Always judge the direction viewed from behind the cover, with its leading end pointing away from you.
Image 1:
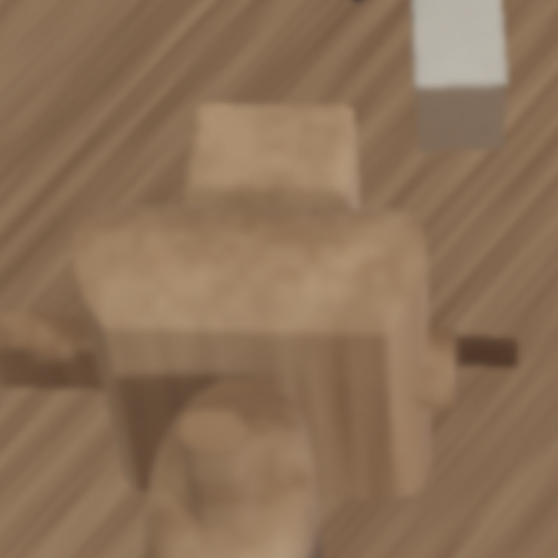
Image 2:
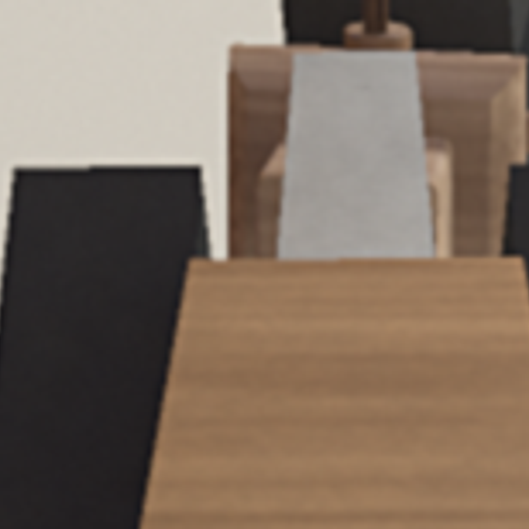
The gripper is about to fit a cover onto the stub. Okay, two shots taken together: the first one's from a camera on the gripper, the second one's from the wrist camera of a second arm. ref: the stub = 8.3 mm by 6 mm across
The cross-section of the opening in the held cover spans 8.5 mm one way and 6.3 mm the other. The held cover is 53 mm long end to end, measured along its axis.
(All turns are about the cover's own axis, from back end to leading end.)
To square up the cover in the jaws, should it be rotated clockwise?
Yes
